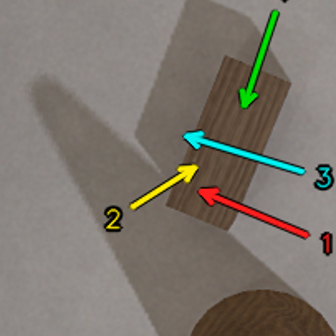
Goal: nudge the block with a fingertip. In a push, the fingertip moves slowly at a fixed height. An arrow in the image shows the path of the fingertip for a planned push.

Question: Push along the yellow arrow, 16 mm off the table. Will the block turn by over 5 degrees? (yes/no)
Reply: yes
